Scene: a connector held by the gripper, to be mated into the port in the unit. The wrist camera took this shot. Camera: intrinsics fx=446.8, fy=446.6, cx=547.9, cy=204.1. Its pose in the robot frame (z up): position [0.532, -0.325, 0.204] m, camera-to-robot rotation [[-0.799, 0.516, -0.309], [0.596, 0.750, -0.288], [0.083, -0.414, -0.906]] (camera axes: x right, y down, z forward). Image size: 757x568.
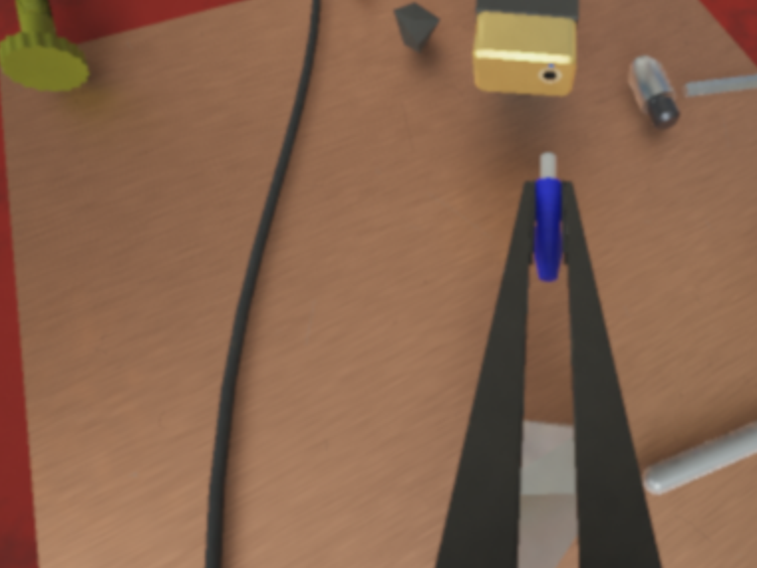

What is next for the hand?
It's lined up and straight, so push it straight in.
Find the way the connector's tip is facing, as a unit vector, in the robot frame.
[-0.60, -0.80, 0.00]
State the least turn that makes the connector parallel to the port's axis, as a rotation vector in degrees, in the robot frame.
[0, 0, -1]
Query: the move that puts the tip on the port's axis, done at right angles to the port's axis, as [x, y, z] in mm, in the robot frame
[0.0, 0.0, -0.1]
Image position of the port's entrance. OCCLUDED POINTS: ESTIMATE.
(549, 75)
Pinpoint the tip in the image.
(548, 155)
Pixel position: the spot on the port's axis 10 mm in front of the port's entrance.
(549, 96)
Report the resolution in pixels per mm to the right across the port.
2.6
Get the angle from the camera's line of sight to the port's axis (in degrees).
49
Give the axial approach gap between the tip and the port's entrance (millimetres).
35.8
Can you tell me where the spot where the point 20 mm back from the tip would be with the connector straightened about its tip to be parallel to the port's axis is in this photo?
(547, 207)
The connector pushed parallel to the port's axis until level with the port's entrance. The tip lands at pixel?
(550, 75)
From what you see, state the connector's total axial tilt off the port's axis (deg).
1
